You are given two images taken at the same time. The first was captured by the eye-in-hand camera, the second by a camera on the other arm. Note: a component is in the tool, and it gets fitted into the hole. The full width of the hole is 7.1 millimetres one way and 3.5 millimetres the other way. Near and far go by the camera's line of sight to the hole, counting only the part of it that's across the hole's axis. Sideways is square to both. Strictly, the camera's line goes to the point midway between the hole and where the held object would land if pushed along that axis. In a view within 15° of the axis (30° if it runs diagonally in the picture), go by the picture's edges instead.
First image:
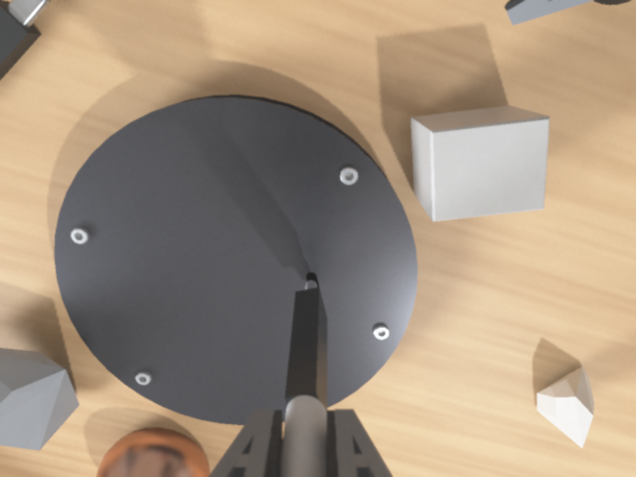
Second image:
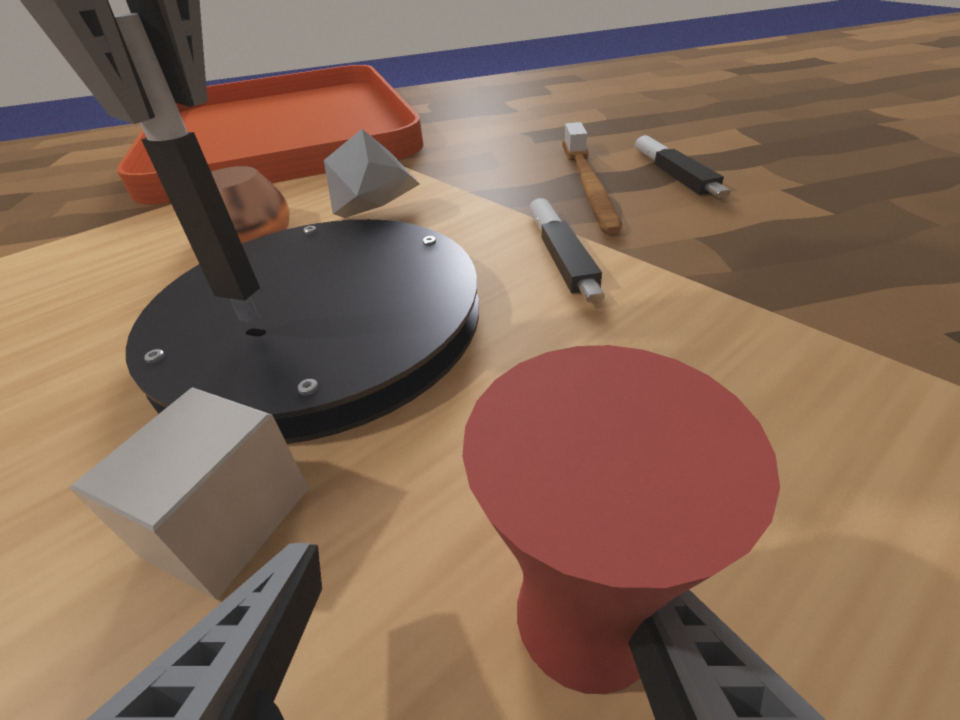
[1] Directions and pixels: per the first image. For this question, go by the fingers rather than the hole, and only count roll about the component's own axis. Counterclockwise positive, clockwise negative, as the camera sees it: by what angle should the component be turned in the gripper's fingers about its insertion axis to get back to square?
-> -12.9°
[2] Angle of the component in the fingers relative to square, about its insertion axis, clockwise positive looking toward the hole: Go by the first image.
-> -12.9°
